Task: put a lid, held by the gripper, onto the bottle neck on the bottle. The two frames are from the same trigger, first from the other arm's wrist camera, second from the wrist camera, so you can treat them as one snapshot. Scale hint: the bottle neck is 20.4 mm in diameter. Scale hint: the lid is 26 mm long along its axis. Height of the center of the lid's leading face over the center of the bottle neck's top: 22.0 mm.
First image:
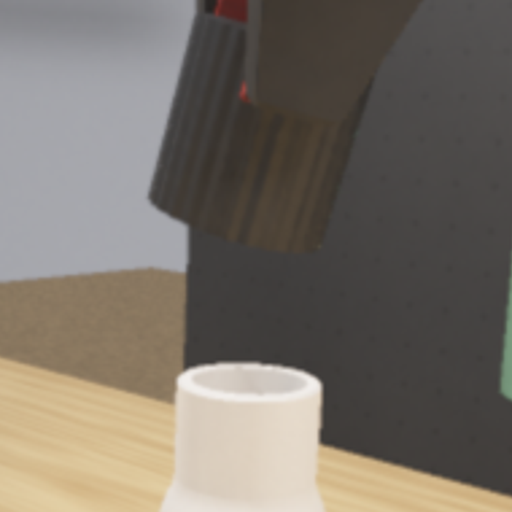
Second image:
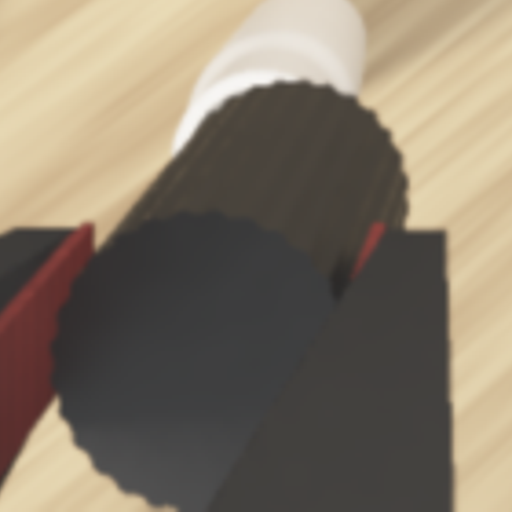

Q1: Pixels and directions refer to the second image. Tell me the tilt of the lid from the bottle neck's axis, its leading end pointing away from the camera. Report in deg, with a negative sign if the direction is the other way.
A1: -14

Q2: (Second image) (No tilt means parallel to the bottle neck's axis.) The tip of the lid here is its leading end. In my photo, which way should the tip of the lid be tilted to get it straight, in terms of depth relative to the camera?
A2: Away from the camera

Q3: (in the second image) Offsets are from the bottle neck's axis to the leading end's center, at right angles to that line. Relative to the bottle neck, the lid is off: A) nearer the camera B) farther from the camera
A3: A

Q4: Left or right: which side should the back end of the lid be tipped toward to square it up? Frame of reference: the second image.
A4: Right

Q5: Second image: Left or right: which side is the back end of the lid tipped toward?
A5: Left
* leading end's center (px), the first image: (235, 220)
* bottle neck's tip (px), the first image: (249, 380)
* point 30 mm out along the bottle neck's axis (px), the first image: (259, 167)
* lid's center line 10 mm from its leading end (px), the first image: (254, 153)
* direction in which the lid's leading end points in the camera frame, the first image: [-0.28, 0.91, 0.30]
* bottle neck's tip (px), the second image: (254, 155)
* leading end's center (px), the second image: (293, 195)
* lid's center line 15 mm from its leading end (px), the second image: (246, 280)
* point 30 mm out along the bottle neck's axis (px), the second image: (214, 241)
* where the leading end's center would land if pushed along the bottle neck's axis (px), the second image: (309, 139)
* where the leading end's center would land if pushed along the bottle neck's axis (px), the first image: (228, 369)

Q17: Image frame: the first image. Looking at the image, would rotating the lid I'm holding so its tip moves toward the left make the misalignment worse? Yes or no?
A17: Yes

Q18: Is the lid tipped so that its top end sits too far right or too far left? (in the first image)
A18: right
